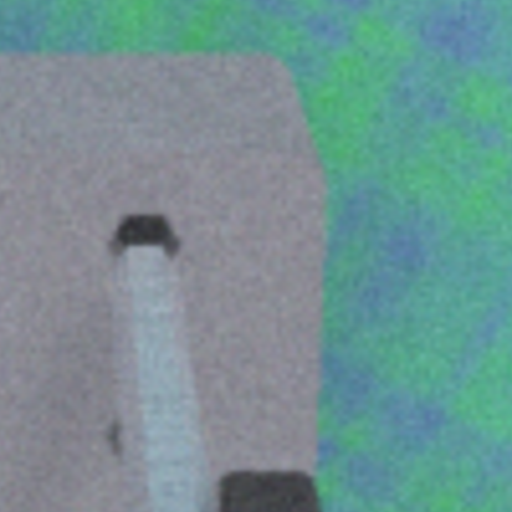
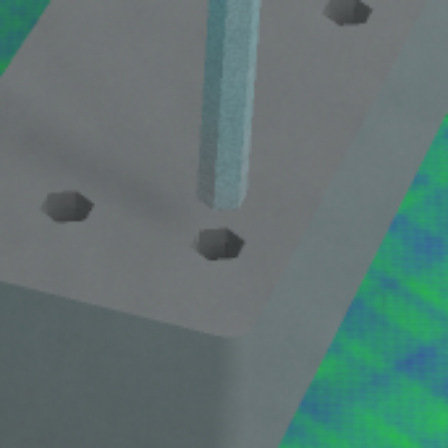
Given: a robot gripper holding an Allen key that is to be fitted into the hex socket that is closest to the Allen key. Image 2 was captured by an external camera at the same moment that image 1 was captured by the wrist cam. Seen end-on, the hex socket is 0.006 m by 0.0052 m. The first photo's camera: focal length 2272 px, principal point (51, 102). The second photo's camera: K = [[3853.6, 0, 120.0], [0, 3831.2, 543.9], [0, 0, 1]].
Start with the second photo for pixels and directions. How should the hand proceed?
It's lined up and straight, so slide it straight in.

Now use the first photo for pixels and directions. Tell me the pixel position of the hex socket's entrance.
(144, 245)

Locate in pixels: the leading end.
(144, 272)

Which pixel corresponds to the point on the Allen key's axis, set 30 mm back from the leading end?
(162, 445)

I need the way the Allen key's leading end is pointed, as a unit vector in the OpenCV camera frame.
[0.00, -0.30, 0.95]

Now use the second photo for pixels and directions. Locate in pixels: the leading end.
(221, 198)

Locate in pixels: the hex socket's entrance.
(217, 244)

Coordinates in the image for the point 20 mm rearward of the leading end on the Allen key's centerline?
(231, 41)

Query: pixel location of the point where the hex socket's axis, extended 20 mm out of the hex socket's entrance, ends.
(227, 89)

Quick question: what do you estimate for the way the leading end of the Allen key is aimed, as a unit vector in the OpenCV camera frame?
[-0.03, 0.73, 0.68]

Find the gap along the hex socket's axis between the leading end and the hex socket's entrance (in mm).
5.9 mm

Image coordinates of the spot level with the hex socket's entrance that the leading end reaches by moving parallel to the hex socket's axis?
(218, 242)

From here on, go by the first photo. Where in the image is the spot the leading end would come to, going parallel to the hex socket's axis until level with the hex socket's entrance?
(141, 245)
